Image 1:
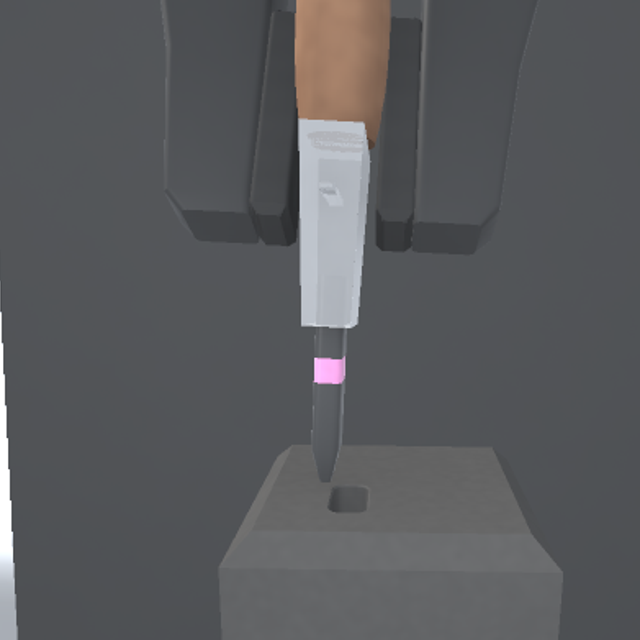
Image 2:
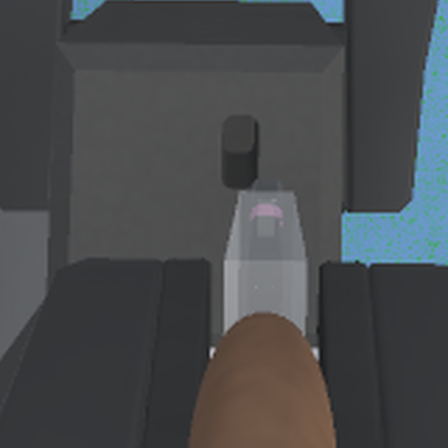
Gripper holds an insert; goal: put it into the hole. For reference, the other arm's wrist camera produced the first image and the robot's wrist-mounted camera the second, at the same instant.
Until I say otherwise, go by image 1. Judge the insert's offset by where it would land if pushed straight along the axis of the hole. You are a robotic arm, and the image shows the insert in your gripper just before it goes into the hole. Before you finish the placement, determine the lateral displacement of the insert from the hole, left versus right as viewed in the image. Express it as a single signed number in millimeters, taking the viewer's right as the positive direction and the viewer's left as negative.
-1 mm
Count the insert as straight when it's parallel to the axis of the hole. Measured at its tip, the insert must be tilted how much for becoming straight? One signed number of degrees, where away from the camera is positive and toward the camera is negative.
+6°
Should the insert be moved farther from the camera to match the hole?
No
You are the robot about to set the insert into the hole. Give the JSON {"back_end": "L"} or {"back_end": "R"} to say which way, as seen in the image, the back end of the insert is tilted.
{"back_end": "R"}
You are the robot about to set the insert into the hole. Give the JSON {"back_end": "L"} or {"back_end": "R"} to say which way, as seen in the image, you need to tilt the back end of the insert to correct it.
{"back_end": "L"}
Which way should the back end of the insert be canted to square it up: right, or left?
It should be canted left.
